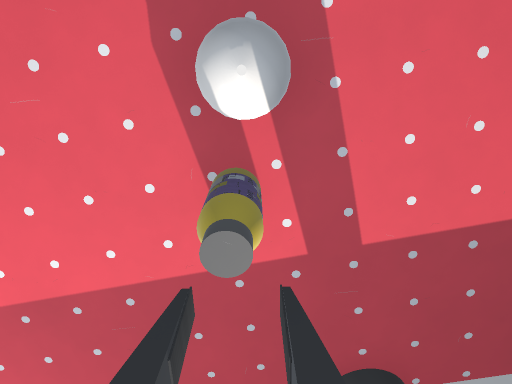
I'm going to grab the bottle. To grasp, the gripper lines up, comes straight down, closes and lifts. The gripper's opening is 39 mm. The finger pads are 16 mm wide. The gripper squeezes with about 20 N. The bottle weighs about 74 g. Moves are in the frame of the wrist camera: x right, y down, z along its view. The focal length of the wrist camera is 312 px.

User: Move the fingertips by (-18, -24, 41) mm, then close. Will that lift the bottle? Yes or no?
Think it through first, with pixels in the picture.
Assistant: Open fingertips: (175, 236) and (242, 234)
Their height above the table: 73 mm
Way in: a finger hits the bottle at (241, 240).
Answer: No

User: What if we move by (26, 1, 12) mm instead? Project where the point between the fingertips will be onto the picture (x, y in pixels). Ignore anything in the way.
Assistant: (292, 294)

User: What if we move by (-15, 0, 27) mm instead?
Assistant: (211, 282)

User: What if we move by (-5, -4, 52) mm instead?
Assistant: (233, 264)

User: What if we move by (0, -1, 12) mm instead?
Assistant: (238, 288)

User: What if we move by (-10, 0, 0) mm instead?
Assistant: (214, 300)

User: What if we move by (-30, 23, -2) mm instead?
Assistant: (169, 352)

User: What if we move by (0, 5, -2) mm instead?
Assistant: (236, 313)
